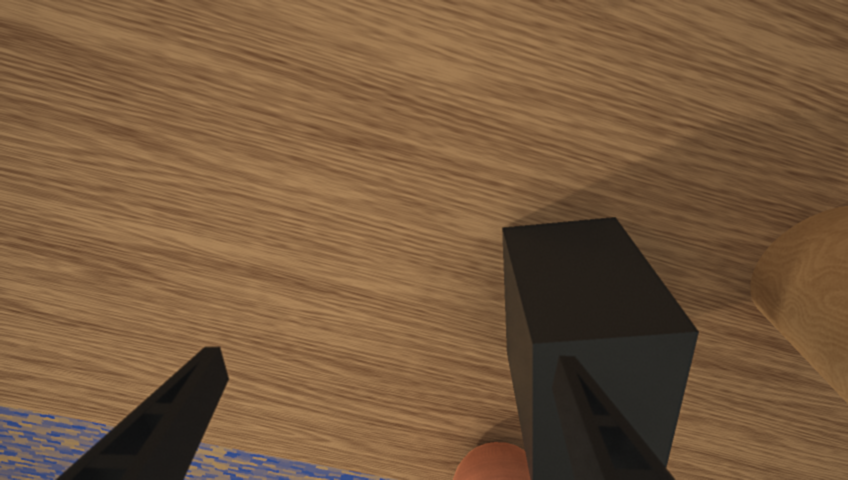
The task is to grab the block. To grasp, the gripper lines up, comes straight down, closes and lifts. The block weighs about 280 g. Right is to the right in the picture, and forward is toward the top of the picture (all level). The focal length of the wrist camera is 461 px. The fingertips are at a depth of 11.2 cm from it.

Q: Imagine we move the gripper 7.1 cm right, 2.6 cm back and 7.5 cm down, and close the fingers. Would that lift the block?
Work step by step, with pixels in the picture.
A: Open fingertips: (481, 277) and (678, 282)
Their height above the table: 3.1 cm
Way in: clear.
The fingers overlap it by 4.5 cm from their tips.
Width at the pads: 5.2 cm
Once gripped, the pads press on it head-on.
Weight: about 280 g
Center of mass: (576, 345), 3.0 cm horizontally from the middle of where it's gripped
The pads can hold that.
Answer: Yes.
